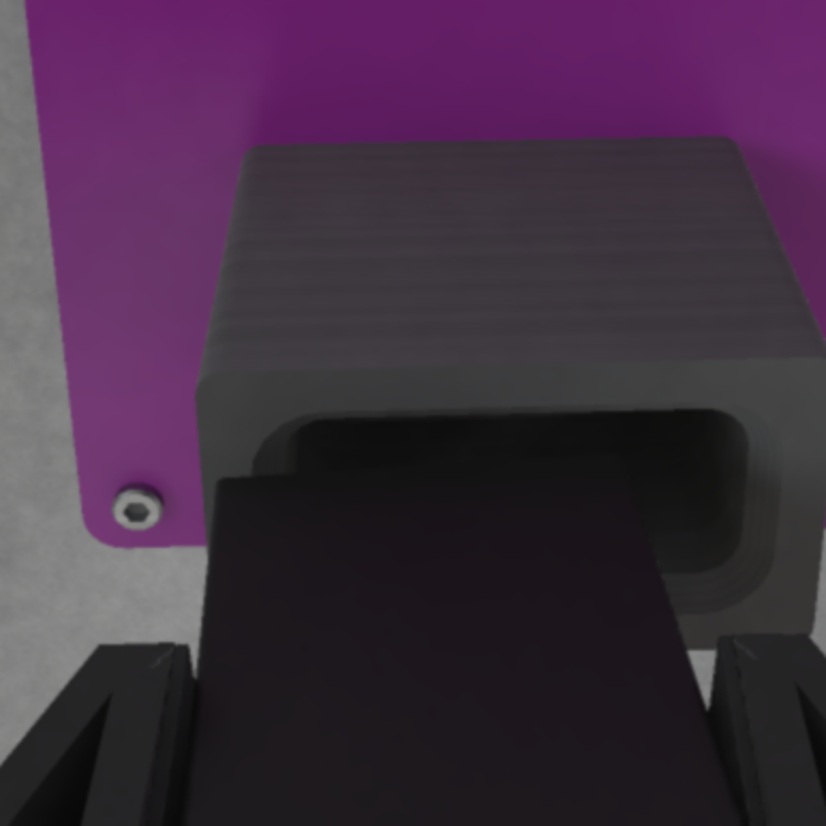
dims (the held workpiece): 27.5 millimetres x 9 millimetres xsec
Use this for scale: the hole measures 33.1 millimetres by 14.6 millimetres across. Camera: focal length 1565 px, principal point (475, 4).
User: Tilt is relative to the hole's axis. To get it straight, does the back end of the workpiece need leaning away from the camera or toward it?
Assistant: Away from the camera

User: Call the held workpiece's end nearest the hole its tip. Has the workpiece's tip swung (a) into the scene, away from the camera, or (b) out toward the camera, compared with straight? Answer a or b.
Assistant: a

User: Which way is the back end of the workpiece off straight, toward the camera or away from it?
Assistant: Toward the camera, by 4.9°.

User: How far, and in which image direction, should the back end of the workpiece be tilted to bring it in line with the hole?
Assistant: 3.3° to the left

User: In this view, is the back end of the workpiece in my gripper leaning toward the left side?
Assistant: No

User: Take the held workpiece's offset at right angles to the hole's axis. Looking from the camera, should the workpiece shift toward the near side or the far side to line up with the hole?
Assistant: Far side

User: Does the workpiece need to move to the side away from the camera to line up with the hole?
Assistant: Yes

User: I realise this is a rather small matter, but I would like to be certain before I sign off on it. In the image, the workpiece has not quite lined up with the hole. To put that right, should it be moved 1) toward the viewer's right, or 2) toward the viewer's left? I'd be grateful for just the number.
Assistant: 1

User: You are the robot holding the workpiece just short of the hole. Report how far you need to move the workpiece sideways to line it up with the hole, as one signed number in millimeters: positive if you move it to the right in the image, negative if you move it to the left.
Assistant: +6.7 mm
